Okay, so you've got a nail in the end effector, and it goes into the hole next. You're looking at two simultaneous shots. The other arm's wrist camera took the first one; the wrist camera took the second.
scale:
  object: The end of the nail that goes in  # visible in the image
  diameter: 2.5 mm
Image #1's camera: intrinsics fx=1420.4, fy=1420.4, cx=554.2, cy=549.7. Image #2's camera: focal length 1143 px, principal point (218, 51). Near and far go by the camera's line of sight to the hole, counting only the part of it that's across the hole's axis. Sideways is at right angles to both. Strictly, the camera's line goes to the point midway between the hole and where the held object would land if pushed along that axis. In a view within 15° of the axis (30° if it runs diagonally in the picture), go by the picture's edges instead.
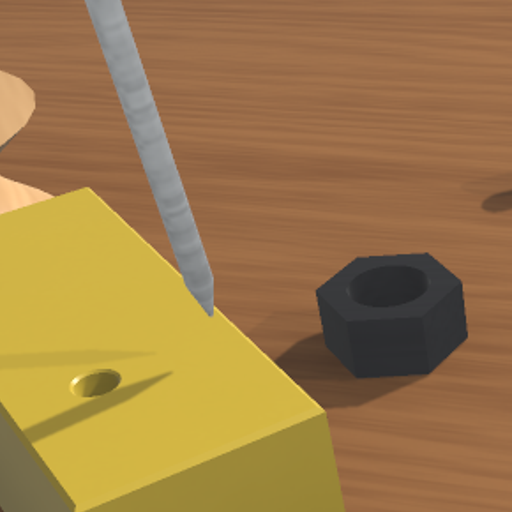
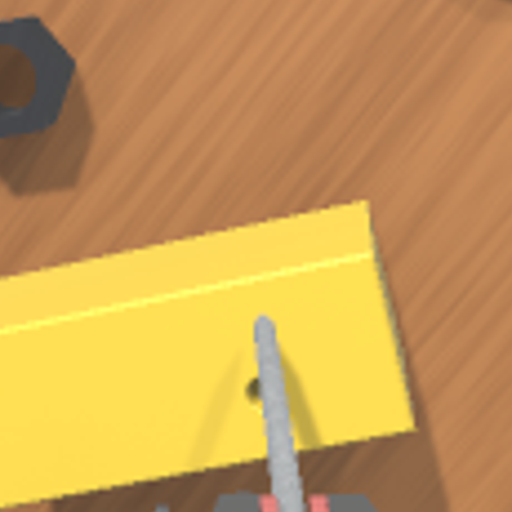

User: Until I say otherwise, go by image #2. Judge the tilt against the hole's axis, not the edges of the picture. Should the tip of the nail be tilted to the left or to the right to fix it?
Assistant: The tip should be tilted to the right.
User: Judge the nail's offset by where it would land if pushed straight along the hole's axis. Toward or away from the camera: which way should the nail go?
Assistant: Away from the camera
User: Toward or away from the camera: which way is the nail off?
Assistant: Toward the camera
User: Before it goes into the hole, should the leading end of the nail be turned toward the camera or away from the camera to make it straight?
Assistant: away
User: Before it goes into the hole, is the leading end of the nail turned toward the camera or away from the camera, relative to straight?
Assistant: toward
